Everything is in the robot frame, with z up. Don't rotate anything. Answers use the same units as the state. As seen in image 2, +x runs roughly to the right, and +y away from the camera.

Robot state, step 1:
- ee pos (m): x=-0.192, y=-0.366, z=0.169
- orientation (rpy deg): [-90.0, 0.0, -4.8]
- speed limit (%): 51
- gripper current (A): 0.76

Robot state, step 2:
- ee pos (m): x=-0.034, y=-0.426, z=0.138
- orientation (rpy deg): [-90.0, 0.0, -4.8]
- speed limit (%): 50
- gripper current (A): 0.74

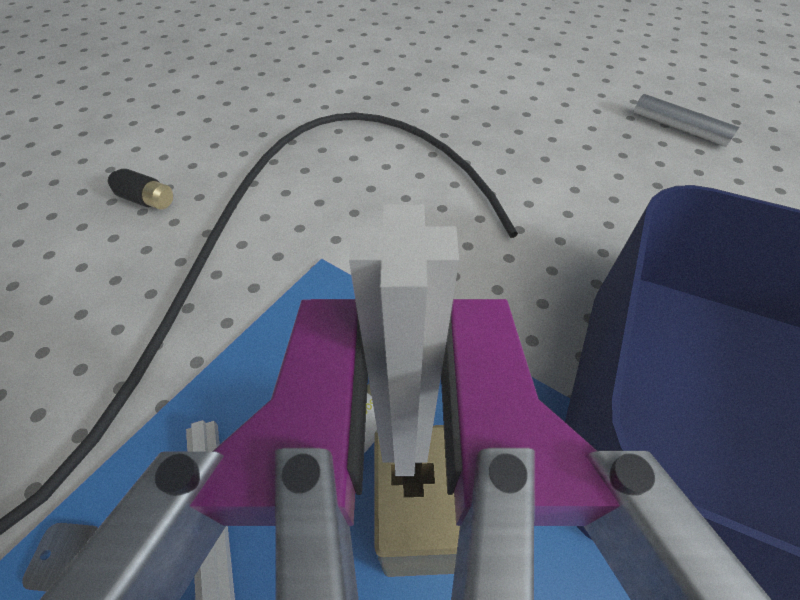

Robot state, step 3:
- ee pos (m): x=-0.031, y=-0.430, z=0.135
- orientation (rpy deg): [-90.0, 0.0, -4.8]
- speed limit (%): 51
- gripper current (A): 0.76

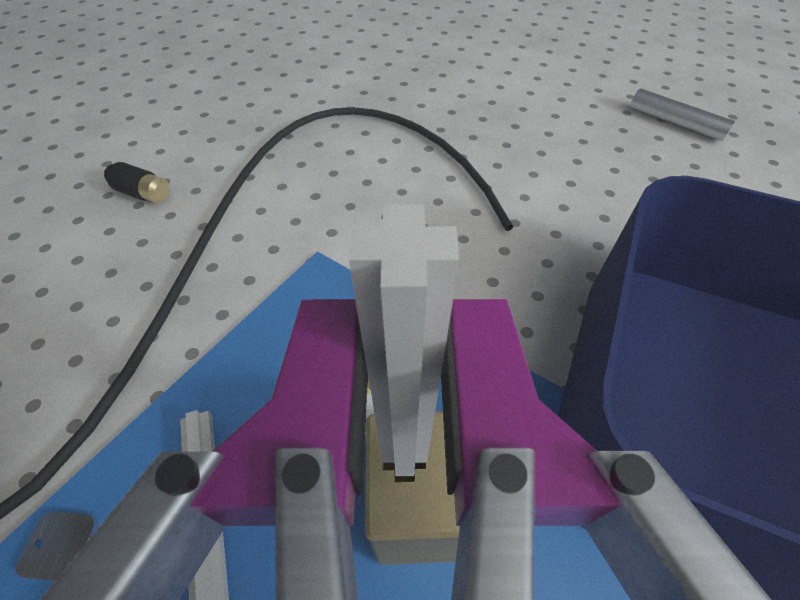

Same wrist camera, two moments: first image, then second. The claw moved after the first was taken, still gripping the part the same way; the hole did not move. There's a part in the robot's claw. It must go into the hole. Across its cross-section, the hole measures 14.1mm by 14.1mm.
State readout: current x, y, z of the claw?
x=-0.031, y=-0.430, z=0.135
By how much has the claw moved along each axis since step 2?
x=0.003, y=-0.004, z=-0.003
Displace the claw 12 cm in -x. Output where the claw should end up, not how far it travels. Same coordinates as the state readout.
x=-0.151, y=-0.430, z=0.135
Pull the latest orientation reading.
[-90.0, 0.0, -4.8]
